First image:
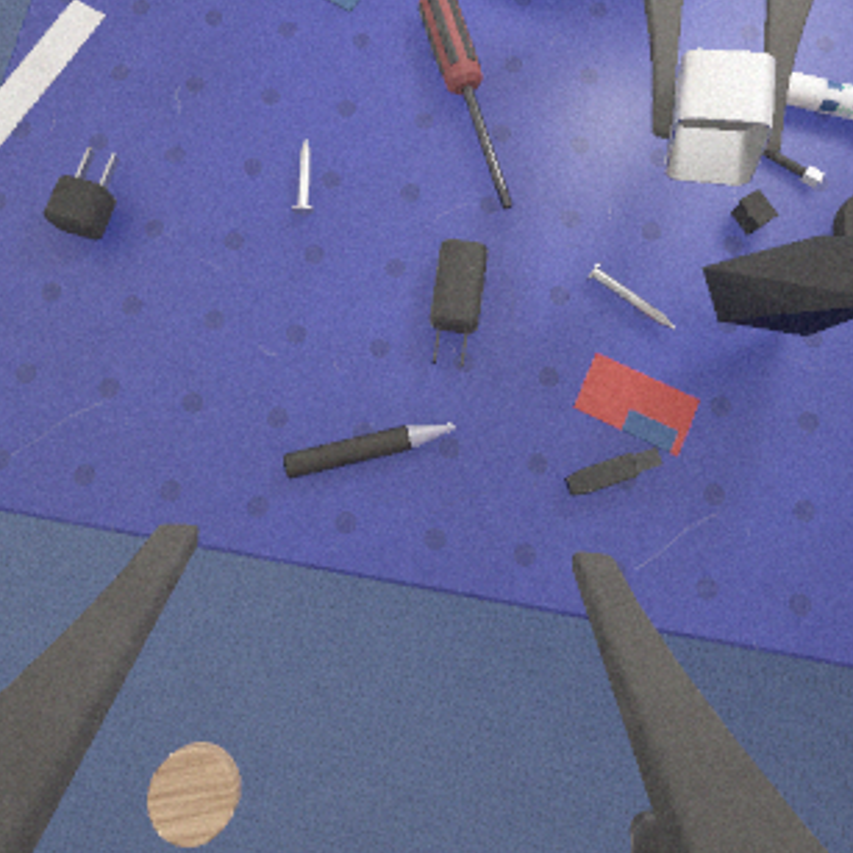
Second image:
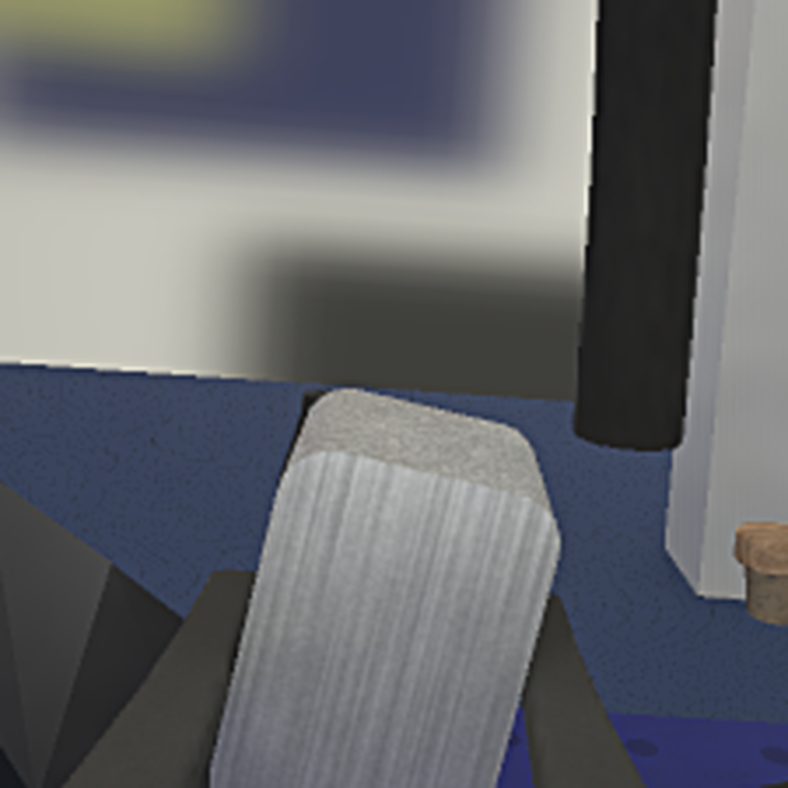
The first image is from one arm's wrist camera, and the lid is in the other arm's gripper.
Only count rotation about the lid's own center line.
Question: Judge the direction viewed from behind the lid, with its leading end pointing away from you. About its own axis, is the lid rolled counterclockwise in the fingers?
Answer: No
